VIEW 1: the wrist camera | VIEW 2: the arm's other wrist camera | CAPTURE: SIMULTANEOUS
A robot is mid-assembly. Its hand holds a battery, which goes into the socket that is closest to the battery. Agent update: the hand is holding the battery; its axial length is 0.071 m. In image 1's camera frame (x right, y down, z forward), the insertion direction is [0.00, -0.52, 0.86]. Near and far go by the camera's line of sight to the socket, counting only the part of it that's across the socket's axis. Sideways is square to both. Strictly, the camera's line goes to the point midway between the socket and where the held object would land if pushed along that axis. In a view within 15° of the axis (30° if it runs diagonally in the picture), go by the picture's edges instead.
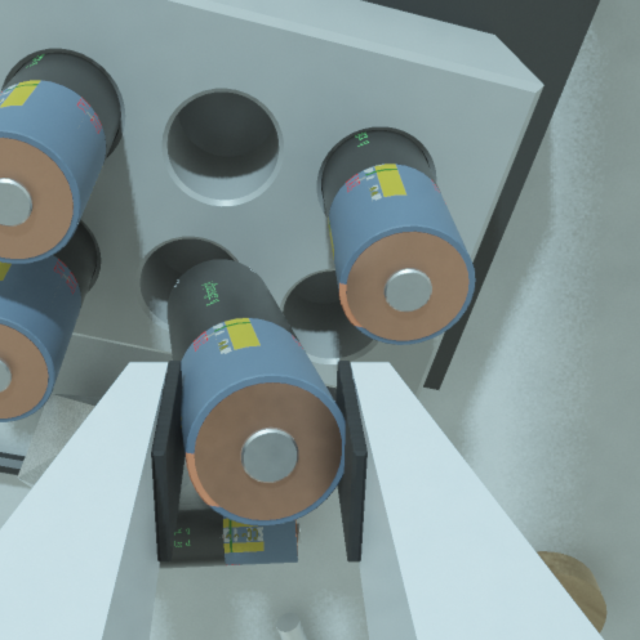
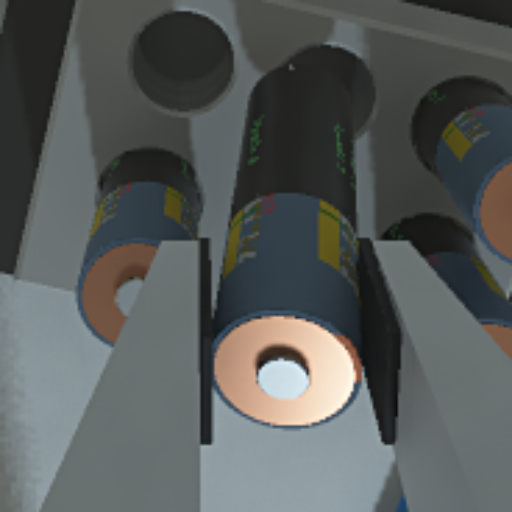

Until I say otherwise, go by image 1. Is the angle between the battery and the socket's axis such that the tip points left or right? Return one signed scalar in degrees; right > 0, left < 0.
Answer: -5.7

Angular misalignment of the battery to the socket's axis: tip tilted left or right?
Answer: Left

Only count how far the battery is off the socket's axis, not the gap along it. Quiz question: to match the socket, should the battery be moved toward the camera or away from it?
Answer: Away from it

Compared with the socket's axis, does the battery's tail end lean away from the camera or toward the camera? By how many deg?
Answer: Toward, 14.6 deg

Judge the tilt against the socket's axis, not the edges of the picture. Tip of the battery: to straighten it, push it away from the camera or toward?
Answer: Toward

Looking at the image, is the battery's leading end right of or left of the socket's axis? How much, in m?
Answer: Right, 0.0063 m

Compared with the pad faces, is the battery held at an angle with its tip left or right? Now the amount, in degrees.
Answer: Left, 7.4 deg
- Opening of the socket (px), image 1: [191, 287]
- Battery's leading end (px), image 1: [219, 310]
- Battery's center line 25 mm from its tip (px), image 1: [232, 347]
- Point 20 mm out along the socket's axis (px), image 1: [184, 336]
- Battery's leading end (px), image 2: [300, 110]
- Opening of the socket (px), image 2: [325, 96]
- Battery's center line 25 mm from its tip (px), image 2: [295, 181]
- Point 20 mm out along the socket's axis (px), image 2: [339, 125]
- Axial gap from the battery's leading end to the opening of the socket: 0.0099 m
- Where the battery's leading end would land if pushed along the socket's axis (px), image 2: [295, 96]
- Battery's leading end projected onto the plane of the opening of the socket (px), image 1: [221, 287]

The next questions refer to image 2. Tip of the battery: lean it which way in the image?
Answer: Left

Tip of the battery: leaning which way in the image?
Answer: Right
